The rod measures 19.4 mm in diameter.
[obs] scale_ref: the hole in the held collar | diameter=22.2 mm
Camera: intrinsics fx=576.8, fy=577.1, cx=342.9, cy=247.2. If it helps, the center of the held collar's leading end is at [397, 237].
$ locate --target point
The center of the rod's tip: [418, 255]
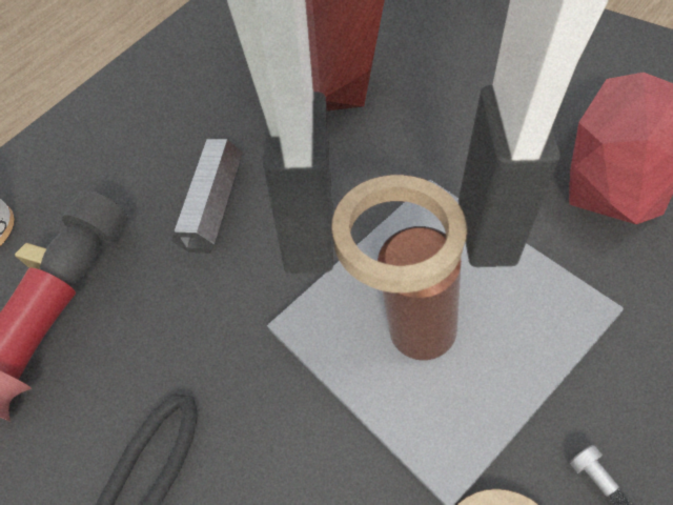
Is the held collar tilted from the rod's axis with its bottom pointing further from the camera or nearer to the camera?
nearer
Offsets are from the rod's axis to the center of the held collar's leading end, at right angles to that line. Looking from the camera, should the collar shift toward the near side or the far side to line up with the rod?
Near side
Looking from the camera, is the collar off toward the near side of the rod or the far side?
Far side
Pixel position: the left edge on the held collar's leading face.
[333, 239]
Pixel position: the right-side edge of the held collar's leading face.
[462, 236]
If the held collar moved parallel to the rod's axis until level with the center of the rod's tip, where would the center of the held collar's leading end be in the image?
[398, 244]
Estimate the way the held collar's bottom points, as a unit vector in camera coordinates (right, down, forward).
[0.03, 0.58, 0.81]
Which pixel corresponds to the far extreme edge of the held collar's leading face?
[393, 189]
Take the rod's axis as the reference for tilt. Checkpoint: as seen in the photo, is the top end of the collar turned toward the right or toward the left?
right
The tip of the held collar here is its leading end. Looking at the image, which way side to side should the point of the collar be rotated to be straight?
Right
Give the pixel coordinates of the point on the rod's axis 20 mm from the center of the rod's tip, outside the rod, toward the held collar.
[415, 204]
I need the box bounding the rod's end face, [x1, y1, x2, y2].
[385, 228, 452, 285]
